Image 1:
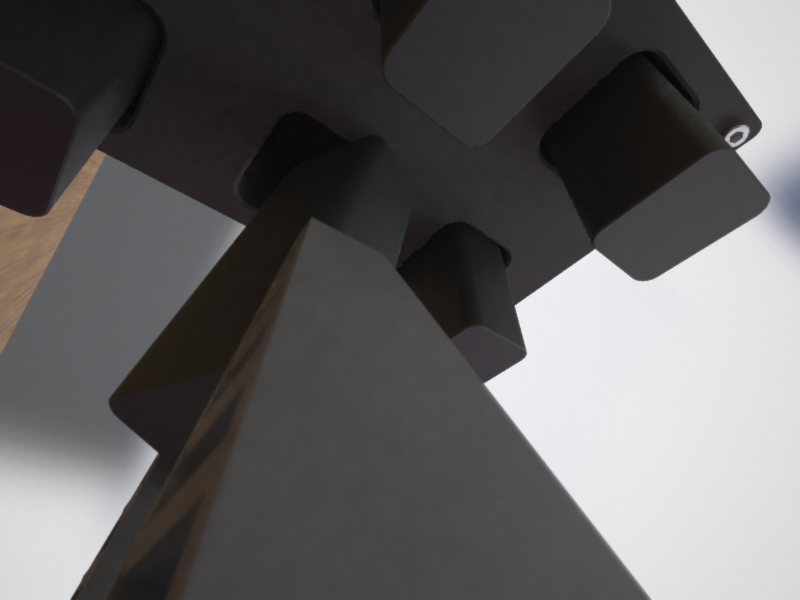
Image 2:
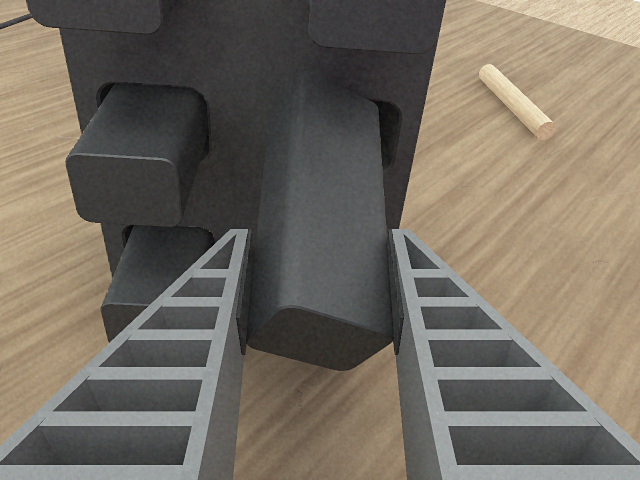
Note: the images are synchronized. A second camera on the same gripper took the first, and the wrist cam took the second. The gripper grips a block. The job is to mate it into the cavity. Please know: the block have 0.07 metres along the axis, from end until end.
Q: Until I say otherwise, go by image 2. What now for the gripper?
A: Tilt the block's back end 14 deg nearer to the camera, pivoting on its leading end. Twist it 26 deg anticlockwise, as seen from its back end. Move the block 5.8 mm to the right and 10.3 mm further from the camera. Then slide it straight in.
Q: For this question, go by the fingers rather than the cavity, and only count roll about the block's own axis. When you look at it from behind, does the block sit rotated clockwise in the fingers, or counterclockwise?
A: clockwise
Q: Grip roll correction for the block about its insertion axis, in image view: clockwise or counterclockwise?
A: counterclockwise
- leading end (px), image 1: [351, 189]
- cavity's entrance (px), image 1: [302, 181]
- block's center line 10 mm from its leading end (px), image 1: [341, 208]
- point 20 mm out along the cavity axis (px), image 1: [293, 234]
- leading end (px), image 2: [323, 112]
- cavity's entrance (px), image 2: [345, 138]
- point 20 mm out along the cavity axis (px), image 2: [348, 175]
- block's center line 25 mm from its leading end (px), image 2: [322, 178]
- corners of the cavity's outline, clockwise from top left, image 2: [296, 96], [402, 103], [389, 176], [292, 170]
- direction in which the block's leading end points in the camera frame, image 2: [0.02, -0.80, 0.60]
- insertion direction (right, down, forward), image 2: [0.00, -0.63, 0.77]
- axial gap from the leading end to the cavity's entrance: 3.3 mm
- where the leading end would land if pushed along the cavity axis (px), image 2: [323, 107]
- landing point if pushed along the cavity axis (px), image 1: [351, 181]
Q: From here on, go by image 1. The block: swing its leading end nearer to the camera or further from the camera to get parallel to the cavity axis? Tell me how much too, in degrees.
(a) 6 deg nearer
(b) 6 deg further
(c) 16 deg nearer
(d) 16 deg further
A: a
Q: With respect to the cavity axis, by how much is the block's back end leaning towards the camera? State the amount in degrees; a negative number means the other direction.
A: 6
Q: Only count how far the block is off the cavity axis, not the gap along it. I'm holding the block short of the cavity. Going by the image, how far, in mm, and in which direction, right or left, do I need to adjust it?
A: 11.6 mm, left
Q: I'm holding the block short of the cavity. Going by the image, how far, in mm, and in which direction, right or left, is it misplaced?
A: 11.6 mm, right
